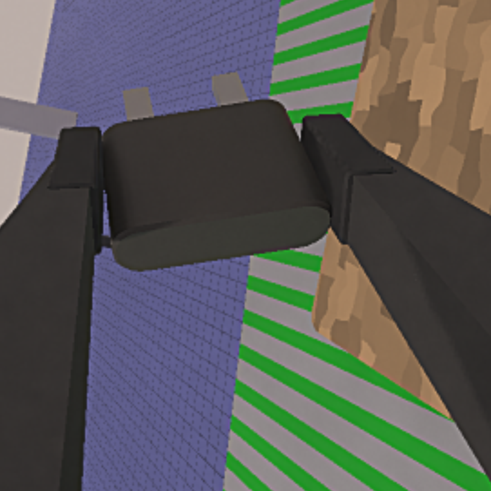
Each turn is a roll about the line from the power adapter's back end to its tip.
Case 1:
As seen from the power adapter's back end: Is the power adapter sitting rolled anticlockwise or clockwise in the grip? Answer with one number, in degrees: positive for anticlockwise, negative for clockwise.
4
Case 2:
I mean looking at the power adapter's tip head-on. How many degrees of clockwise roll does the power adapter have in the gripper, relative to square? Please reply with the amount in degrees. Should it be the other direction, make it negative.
4
